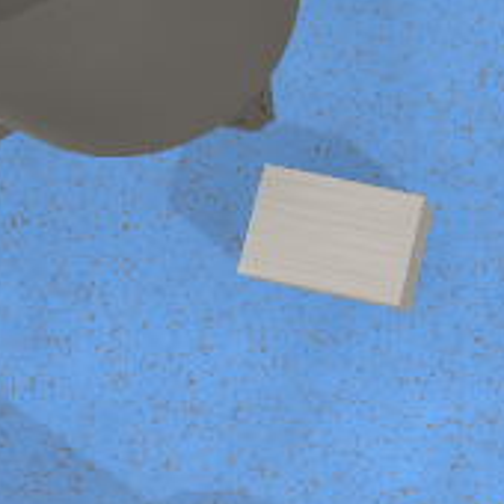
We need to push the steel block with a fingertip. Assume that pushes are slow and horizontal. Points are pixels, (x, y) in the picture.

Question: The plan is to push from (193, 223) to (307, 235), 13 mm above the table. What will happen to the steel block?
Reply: It slides along with almost no turn.
